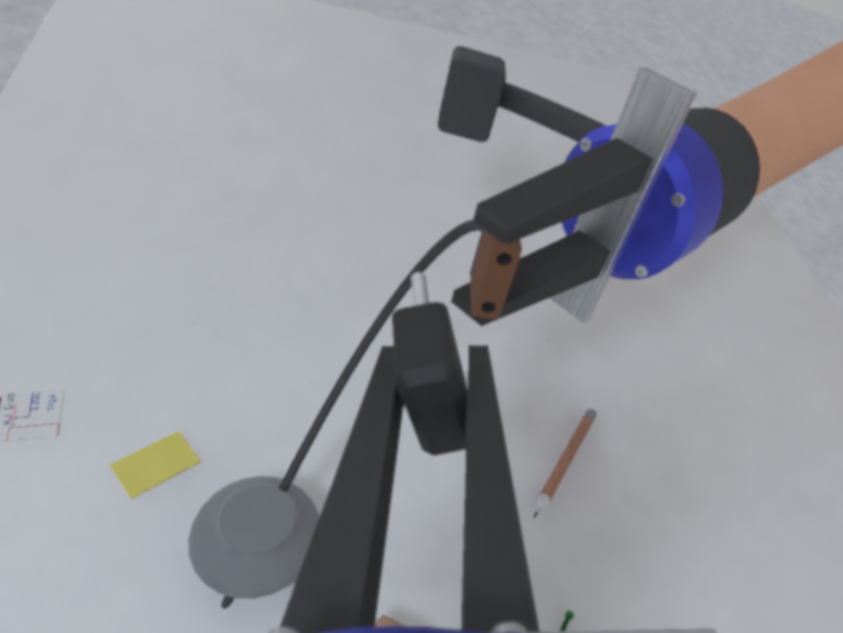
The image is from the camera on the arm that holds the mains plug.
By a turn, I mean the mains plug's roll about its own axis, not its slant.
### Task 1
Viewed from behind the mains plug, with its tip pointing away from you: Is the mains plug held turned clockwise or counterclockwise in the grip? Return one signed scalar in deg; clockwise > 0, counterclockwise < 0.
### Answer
-7.2
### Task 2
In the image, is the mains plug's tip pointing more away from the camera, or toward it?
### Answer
away
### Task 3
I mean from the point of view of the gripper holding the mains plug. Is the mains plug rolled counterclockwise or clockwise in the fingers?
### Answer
counterclockwise
